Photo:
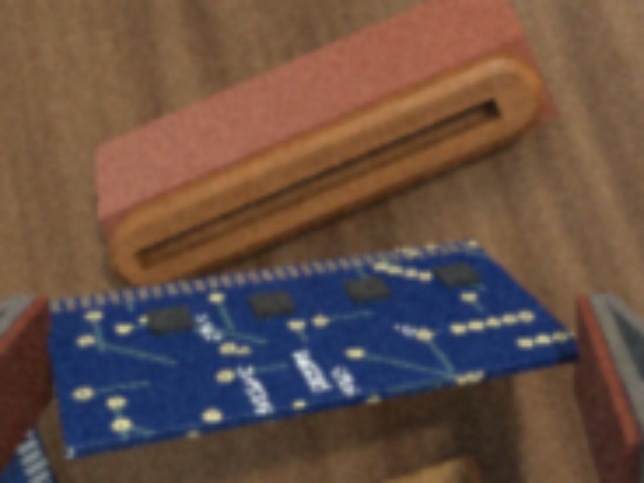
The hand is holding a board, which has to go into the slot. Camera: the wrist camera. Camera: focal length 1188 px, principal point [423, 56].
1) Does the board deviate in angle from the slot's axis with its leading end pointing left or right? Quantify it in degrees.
left, 22 degrees
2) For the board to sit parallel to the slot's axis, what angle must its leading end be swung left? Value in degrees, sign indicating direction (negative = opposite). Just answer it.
-22
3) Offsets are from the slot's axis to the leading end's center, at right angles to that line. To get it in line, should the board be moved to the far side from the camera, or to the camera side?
To the camera side, 7 mm.
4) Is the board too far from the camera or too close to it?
Too far from the camera, by 7 mm.
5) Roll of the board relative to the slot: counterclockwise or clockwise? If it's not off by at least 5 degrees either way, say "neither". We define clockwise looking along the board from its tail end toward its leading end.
clockwise
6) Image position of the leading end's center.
[270, 272]
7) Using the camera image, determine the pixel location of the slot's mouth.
[315, 185]
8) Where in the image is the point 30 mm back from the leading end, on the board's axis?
[328, 367]
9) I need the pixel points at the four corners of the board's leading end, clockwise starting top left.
[50, 300], [464, 239], [464, 249], [51, 310]
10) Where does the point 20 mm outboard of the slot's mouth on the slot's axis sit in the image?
[304, 221]
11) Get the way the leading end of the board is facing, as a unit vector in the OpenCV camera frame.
[-0.36, -0.24, 0.90]
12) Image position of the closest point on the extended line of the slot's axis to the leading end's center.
[300, 234]
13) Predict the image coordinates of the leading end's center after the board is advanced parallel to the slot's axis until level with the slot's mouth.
[290, 219]
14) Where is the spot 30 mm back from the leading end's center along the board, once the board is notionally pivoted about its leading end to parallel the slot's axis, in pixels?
[240, 356]
